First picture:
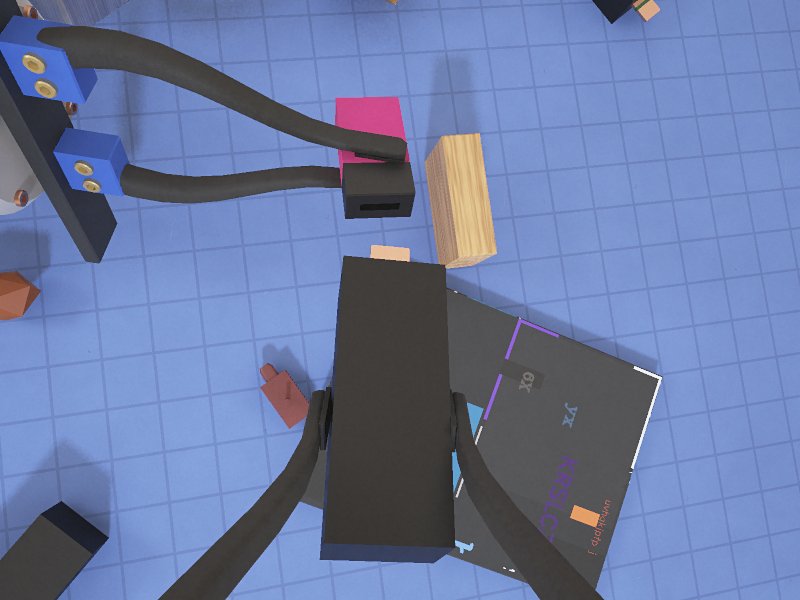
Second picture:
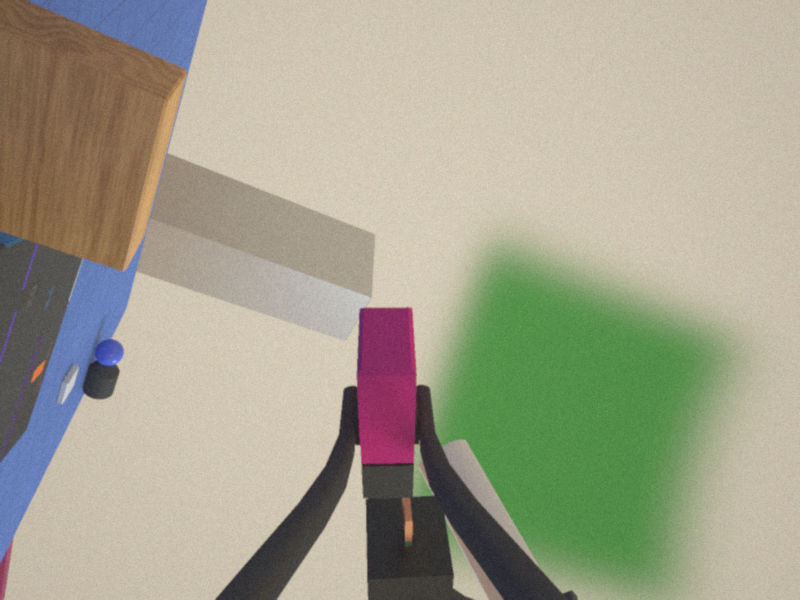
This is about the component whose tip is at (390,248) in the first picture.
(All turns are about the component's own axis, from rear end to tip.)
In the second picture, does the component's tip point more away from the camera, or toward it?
Toward

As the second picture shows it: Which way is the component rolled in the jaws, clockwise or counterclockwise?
Counterclockwise

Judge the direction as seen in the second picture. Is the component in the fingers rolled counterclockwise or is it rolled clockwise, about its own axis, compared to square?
Counterclockwise

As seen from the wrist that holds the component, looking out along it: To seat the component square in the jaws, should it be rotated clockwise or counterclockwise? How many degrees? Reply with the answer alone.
7° counterclockwise
